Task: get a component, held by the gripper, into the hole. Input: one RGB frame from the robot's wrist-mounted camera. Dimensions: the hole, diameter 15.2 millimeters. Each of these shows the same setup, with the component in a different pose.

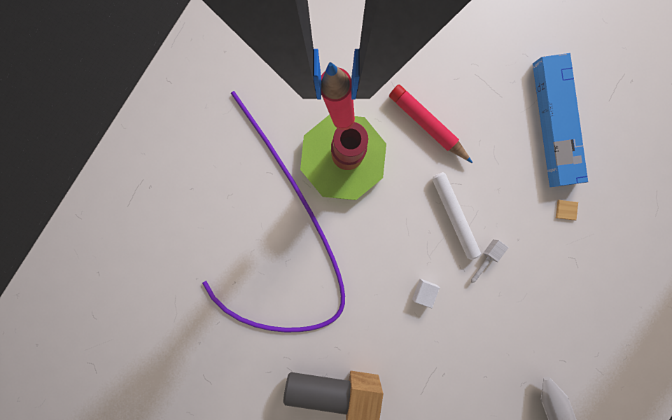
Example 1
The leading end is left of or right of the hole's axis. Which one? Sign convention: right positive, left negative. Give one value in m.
-0.006

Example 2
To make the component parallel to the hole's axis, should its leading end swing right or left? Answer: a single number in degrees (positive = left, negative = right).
4

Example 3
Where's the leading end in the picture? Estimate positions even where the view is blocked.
x=343, y=119

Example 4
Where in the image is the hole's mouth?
x=350, y=139

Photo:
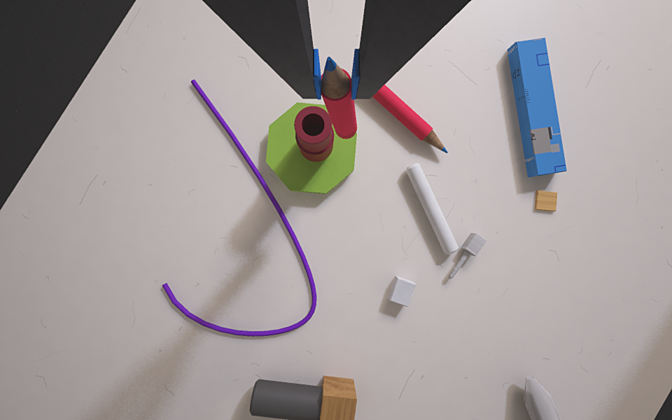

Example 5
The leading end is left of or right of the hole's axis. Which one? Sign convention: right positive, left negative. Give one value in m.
0.021

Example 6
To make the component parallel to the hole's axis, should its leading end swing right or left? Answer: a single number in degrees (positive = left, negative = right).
7

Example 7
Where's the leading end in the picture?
x=346, y=128

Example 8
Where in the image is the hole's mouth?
x=313, y=124

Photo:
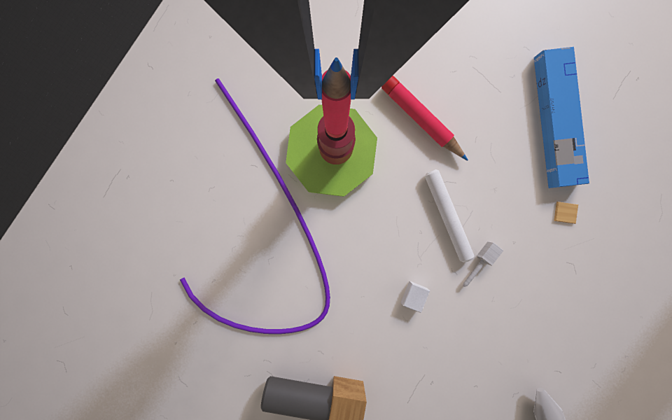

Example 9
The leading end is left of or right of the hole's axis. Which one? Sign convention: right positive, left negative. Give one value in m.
0.000

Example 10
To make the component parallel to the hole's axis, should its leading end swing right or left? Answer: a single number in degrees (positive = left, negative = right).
0

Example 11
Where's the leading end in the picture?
x=336, y=127

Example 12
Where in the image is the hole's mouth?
x=336, y=129

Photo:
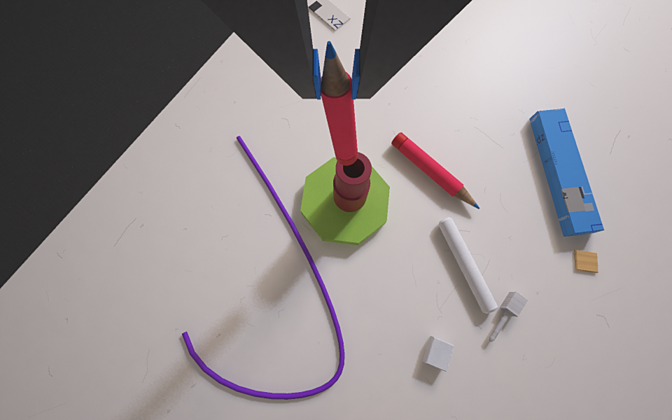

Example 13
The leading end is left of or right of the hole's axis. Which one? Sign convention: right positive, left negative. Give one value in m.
-0.005

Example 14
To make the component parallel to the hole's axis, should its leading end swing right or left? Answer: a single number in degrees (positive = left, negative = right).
5

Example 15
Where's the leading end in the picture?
x=346, y=155

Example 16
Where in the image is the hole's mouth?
x=353, y=167
